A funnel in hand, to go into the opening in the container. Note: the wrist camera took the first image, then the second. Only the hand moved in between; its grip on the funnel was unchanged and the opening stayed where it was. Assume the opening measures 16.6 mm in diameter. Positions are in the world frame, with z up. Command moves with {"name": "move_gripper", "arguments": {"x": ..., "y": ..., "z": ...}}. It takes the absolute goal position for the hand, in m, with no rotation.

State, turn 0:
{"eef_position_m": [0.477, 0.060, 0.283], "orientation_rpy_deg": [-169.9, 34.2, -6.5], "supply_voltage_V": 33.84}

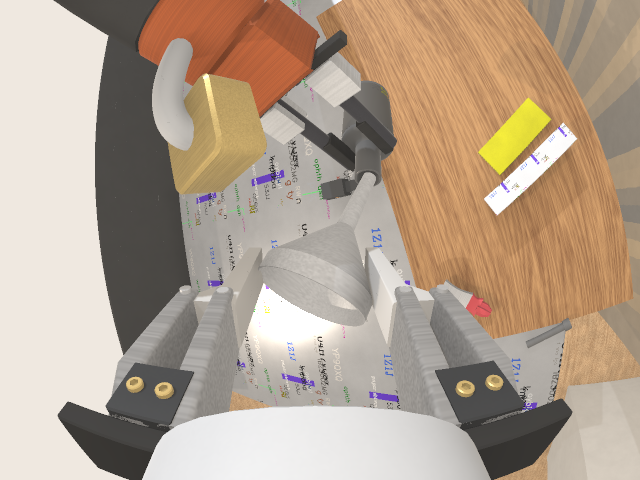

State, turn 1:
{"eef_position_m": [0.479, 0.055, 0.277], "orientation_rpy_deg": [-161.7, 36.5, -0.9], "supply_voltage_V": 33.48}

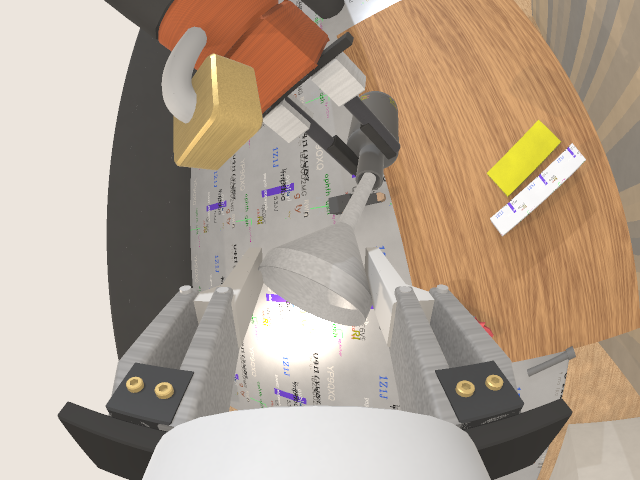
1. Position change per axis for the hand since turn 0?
[0.002, -0.005, -0.006]
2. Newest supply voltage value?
33.48 V
